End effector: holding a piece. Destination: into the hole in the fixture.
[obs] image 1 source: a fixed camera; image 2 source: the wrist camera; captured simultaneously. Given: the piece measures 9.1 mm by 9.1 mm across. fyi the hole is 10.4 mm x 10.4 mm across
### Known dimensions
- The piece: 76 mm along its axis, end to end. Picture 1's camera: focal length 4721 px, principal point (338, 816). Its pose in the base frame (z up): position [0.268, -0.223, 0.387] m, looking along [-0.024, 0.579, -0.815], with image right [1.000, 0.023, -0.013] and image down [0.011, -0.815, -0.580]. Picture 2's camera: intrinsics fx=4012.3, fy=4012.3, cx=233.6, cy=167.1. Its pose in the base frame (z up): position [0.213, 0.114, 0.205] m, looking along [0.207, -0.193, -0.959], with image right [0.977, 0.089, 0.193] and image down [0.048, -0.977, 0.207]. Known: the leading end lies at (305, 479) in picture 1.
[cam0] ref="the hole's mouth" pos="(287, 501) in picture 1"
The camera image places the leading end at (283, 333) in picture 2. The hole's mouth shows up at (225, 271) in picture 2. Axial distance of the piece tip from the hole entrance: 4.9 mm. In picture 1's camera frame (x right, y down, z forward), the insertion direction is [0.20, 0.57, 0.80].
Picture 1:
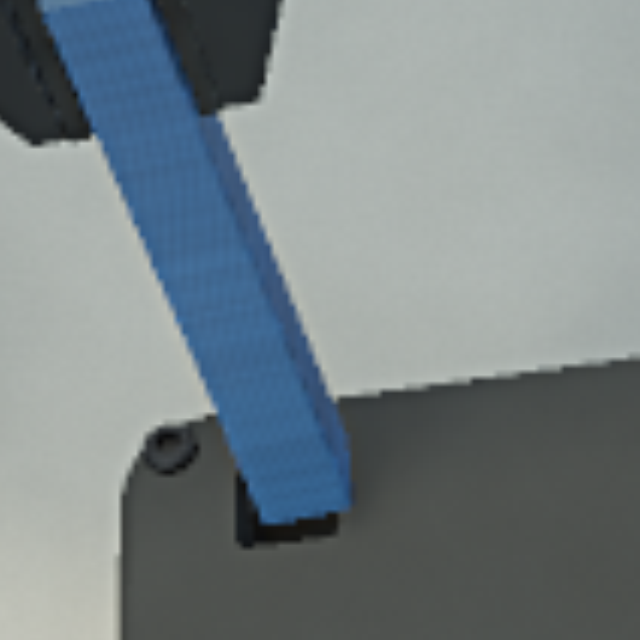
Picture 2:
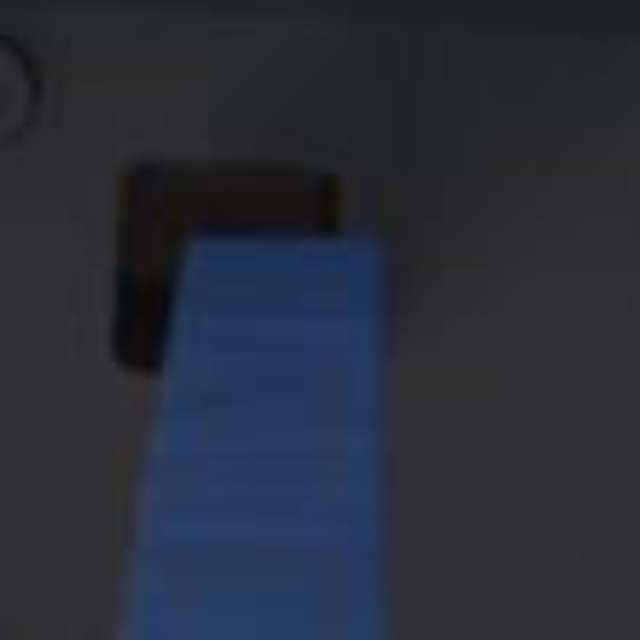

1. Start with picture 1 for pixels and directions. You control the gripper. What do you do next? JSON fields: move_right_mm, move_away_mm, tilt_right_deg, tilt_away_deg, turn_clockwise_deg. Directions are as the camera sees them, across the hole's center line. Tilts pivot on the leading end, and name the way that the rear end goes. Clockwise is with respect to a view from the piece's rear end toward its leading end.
{"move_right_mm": -2.3, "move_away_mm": 2.3, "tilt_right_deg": 3, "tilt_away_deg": 2, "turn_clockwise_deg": 4}

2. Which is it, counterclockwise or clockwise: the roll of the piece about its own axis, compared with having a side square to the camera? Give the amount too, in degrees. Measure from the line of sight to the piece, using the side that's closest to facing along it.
14° clockwise
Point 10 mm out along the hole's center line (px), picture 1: (266, 436)
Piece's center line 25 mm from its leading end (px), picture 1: (240, 323)
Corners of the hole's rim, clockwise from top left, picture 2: (121, 157), (342, 170), (327, 384), (109, 371)
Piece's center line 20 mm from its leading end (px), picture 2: (272, 473)
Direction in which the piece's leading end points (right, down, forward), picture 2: [0.03, -0.25, 0.97]
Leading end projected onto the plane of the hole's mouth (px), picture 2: (281, 308)
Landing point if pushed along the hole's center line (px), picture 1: (315, 510)

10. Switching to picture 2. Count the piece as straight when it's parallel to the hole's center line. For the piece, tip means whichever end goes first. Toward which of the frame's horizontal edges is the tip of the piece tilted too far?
Toward the top edge

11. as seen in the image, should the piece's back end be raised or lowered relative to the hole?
it should be raised.
